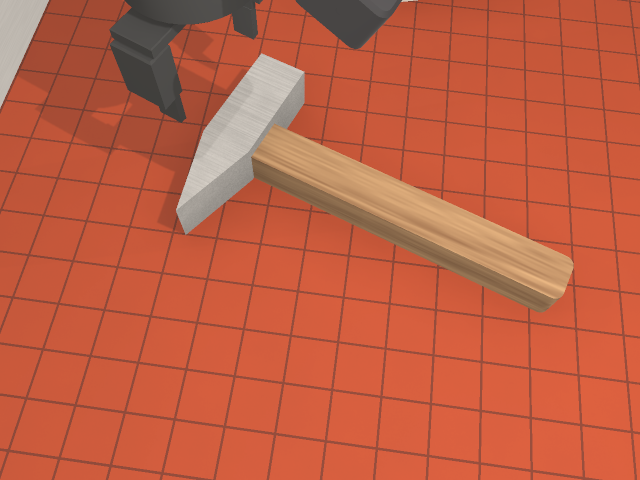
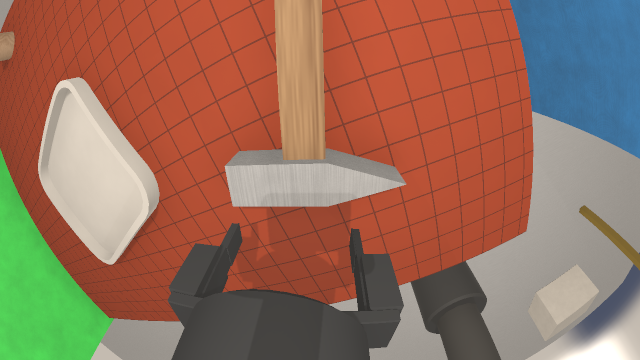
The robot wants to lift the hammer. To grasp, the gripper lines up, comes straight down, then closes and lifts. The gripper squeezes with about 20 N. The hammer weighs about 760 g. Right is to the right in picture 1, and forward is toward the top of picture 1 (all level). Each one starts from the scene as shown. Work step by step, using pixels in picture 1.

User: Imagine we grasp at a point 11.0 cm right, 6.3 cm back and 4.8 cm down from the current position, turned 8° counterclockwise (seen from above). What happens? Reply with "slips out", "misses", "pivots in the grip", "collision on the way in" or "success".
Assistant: Open fingertips: [383, 262] and [420, 172]
Their height above the table: 1.0 cm
Way in: clear.
The fingers overlap it by 1.3 cm from their tips.
Width at the pads: 2.8 cm
Once gripped, the pads press on it about 5° from head-on.
Weight: about 760 g
Center of mass: [260, 140], 9.8 cm horizontally from the middle of where it's gripped
That's more twist than the pads can resist.
Answer: pivots in the grip

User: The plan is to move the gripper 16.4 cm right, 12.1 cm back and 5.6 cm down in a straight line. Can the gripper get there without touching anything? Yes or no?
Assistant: Path of the gripper's tip: [211, 72] to [501, 314]
Height above the table: 5.9 cm to 0.2 cm
After 15.9 cm, a finger hits the hammer at [468, 211].
Answer: No

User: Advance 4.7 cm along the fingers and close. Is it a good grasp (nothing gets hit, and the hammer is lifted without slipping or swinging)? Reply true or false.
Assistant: Open fingertips: [191, 160] and [250, 88]
Their height above the table: 1.2 cm
Way in: a finger hits the hammer at [250, 69].
Answer: false
